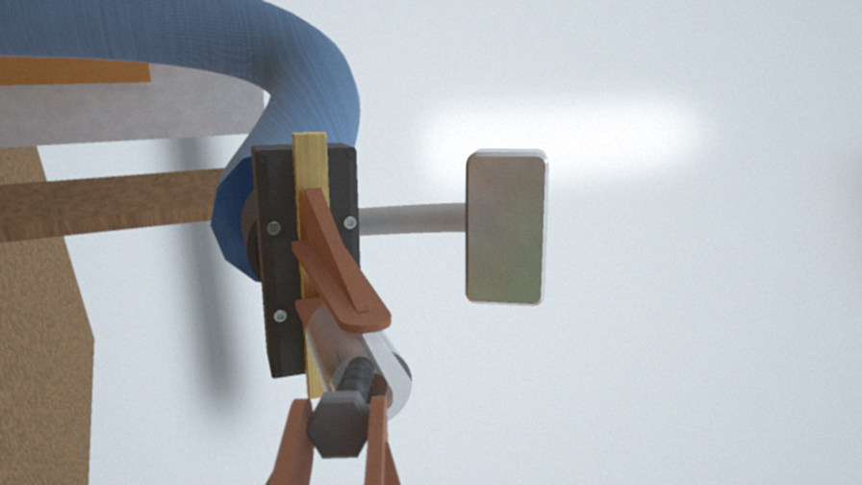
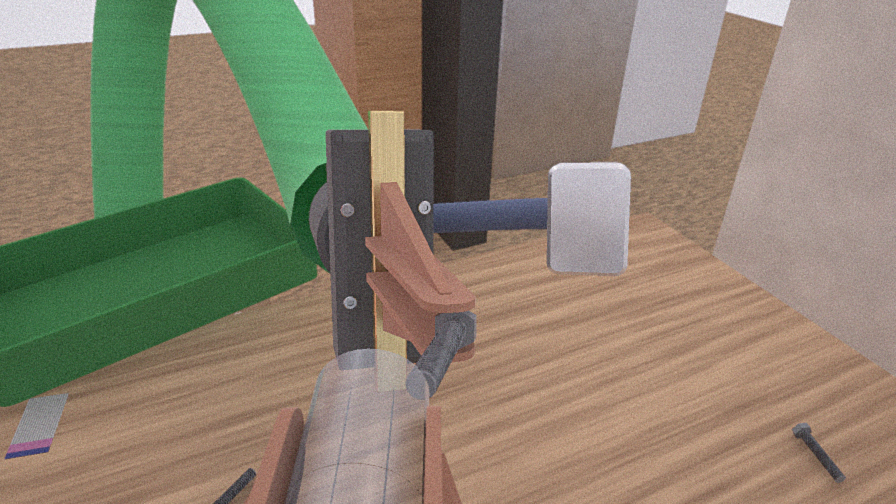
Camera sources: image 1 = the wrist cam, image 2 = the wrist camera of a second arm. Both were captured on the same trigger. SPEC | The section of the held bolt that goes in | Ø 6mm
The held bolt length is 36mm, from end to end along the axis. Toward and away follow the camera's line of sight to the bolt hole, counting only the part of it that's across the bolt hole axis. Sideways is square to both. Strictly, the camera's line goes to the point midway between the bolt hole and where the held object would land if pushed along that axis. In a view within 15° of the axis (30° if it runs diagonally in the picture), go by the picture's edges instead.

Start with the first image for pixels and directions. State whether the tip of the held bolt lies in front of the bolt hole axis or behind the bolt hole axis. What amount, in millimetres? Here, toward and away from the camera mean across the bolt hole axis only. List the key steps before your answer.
The first image: tip at (360,369), bolt hole at (371,388)
The second image: tip at (420,385), bolt hole at (372,393)
Let g be the gap along the axis, d the offset away from the first image's camera, and s the offset to the right in the first image
s ≈ 0.0 mm
In the first image it looks -4.6 mm out along the axis: 0.51 g + 0.86 d = -4.6
In the second image it looks 2.4 mm out along the axis: 0.68 g + 0.17 d + 0.71 s = 2.4
Solving: g = 5.7 mm, d = -8.7 mm
=> 8.7 mm in front
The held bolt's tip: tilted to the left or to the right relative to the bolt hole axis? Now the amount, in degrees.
11 deg right
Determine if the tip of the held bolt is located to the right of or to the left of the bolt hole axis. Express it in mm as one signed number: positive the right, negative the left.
0.0
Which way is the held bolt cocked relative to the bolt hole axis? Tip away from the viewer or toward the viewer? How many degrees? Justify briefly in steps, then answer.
Tip at (360,369)
30 mm back along its center line: (343,415)
If it were straight, that would be at (401,446)
The difference has a component of 48.5 px toward the viewer
At about 5.18 px/mm, that's 48.5 / 5.18 = 9.4 mm
Its back end leans asin(9.4 / 30) = 18° that way, so its tip points away from the viewer
=> 18 deg away
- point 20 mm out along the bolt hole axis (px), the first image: (395,435)
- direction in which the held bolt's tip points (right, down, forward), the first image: [-0.03, -0.03, 1.00]
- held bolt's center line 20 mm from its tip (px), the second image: (443,347)
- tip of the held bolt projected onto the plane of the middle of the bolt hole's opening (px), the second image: (419,408)
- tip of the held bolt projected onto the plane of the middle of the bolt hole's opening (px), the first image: (355,358)
